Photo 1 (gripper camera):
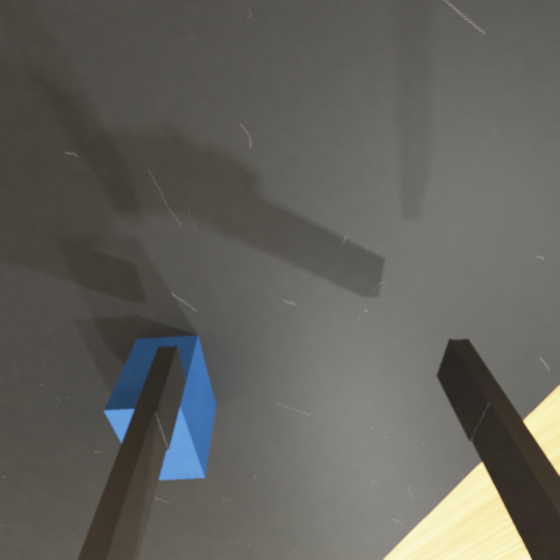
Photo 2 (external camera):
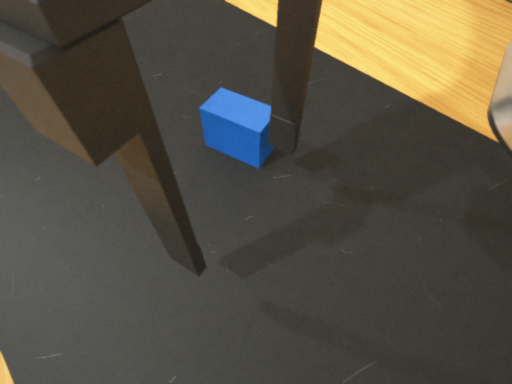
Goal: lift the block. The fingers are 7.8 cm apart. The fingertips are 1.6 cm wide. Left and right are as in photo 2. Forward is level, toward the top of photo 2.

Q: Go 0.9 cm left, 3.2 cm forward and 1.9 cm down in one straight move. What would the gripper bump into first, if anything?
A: The block
